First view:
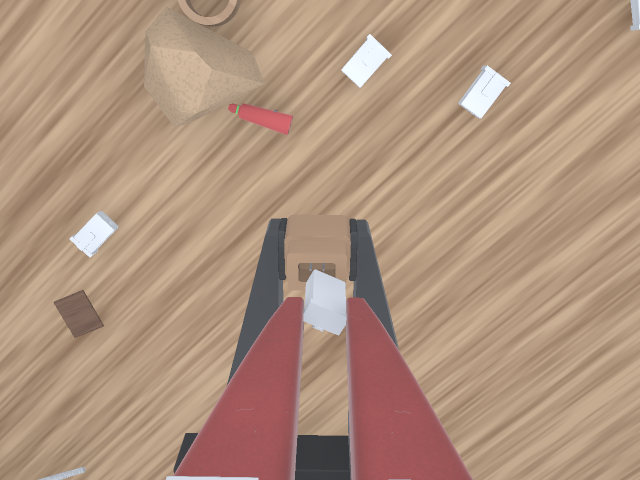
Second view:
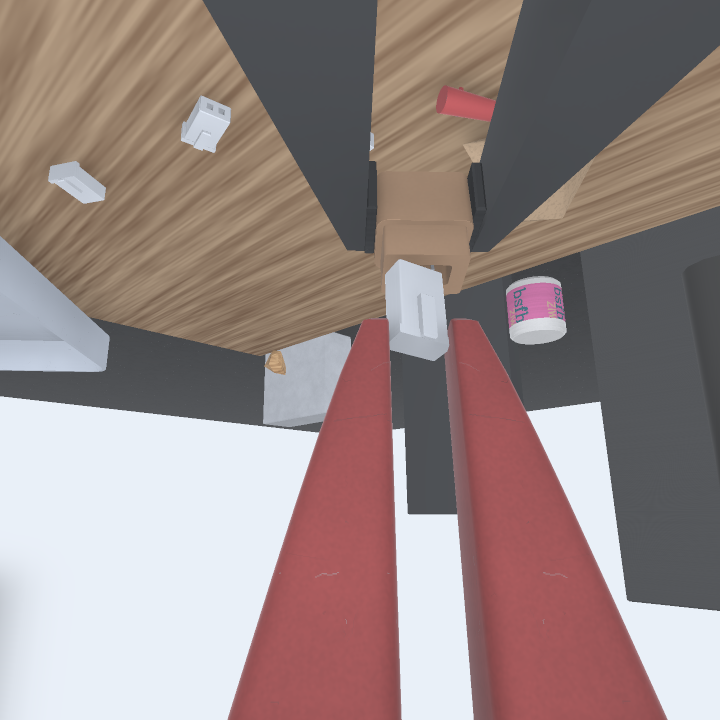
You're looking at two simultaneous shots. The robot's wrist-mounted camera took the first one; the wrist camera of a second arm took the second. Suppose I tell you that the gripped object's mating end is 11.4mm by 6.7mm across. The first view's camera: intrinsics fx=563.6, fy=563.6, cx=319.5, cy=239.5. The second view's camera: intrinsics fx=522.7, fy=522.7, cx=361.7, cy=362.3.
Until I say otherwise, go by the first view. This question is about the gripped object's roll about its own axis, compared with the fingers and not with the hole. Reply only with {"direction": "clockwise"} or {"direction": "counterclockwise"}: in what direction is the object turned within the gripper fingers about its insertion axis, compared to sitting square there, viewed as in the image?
{"direction": "clockwise"}
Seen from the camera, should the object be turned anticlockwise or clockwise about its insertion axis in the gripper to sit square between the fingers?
Anticlockwise
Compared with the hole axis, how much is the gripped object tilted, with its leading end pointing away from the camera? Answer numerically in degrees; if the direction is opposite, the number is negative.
0
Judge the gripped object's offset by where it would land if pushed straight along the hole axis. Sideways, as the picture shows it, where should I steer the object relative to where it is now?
Further left
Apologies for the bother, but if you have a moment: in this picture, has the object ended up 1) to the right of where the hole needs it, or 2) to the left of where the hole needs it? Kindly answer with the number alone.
1
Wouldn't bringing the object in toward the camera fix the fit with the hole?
Yes
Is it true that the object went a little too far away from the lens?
Yes
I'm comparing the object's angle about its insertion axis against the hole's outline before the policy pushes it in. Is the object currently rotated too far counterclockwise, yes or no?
No.
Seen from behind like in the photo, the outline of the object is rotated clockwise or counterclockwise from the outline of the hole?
clockwise
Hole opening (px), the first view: [316, 272]
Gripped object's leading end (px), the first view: [325, 282]
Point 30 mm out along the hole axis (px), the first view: [314, 331]
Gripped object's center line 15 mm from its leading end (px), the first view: [325, 310]
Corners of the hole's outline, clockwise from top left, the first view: [298, 262], [335, 263], [335, 282], [298, 281]
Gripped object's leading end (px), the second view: [413, 273]
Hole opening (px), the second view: [424, 275]
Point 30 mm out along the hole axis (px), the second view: [432, 393]
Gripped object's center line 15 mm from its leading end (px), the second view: [416, 330]
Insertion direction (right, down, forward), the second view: [0.00, -0.88, 0.47]
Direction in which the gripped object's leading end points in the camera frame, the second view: [-0.01, -0.88, 0.47]
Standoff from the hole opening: 1.8 mm
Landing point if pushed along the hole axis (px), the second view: [412, 267]
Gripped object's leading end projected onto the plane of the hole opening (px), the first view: [325, 279]
